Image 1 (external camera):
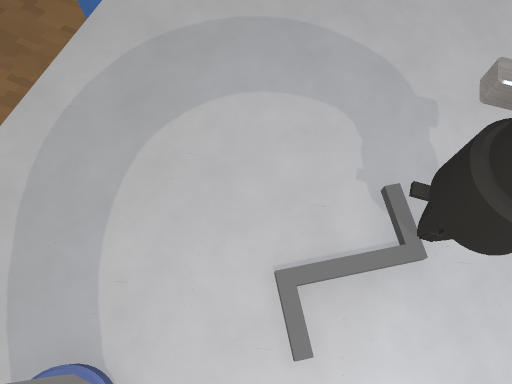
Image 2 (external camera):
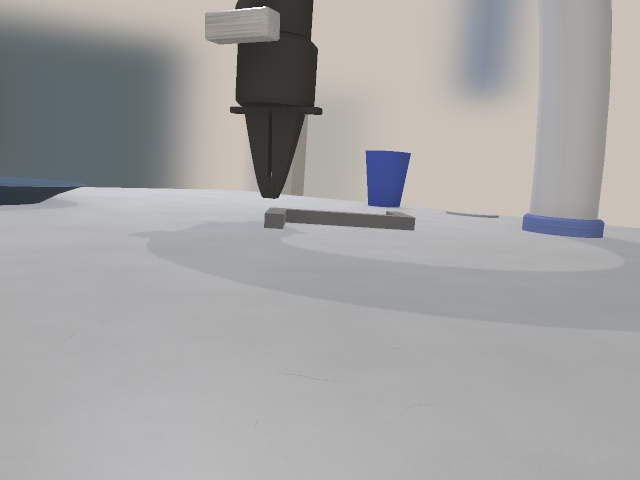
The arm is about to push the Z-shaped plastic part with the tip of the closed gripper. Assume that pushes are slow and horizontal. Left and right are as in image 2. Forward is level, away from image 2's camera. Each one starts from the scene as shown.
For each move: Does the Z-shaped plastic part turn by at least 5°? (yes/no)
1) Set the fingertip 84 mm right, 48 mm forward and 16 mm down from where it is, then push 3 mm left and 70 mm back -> yes
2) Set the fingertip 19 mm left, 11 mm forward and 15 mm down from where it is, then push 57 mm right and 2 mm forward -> no
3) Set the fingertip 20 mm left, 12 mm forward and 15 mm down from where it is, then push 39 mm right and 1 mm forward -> no
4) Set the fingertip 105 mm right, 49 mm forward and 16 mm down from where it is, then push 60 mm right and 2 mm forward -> yes
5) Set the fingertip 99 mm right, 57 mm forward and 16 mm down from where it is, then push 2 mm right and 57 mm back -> yes
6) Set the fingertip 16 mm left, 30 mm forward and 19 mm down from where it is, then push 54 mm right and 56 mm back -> yes
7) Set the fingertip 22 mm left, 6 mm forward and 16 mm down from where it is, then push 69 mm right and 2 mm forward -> no
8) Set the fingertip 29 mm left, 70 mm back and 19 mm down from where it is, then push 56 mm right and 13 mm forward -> yes
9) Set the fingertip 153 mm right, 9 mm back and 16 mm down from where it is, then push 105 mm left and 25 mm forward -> no
